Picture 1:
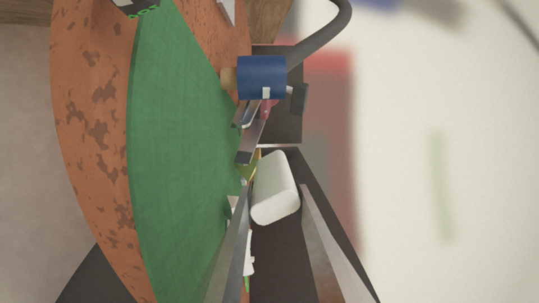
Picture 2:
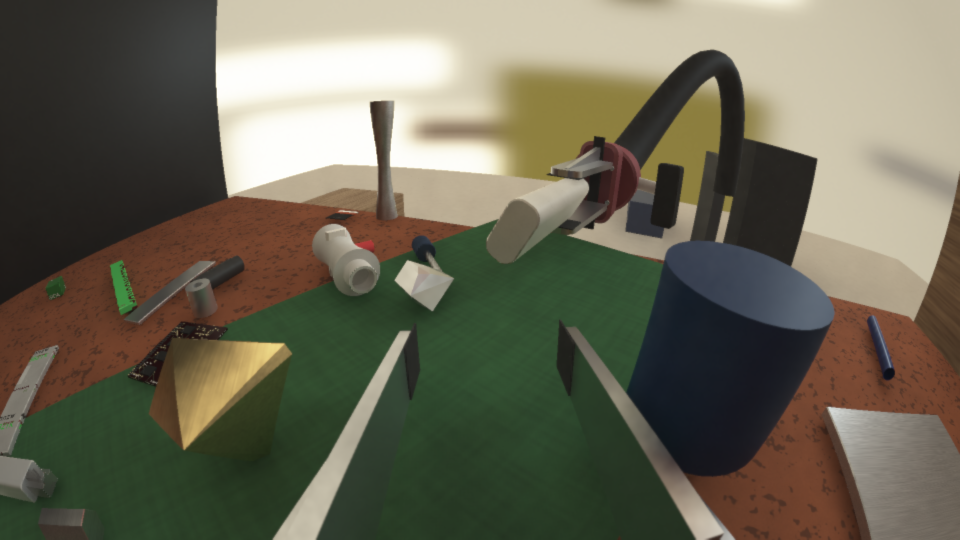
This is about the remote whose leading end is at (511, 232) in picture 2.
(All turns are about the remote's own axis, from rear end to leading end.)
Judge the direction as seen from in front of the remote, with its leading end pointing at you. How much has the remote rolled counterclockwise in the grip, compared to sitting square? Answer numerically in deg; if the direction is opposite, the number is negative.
-27
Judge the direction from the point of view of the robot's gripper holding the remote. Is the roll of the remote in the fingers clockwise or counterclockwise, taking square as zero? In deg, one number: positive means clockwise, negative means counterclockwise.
-27
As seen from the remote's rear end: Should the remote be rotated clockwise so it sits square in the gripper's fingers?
yes
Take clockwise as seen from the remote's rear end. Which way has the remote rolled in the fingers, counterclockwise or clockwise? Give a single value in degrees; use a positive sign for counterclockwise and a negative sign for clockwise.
+27
